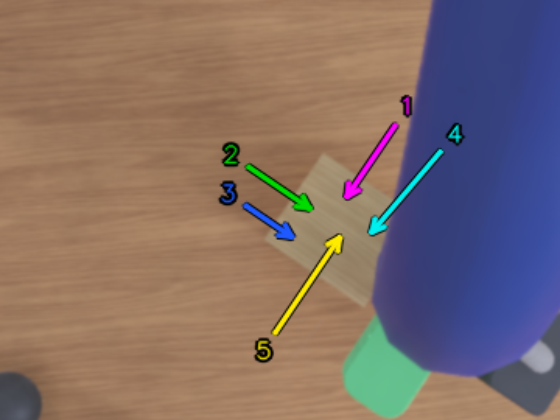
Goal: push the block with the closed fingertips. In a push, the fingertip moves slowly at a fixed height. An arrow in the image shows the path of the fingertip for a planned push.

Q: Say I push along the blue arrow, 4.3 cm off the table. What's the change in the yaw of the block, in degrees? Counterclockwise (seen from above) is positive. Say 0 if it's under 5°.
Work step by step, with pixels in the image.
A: The push goes from (245, 205) to (291, 236).
In the image, it goes mostly right.
The center of mass is at (343, 231).
The push's line passes below the center of mass.
Pushing right, below the center of mass, turns it counterclockwise.
Answer: 8
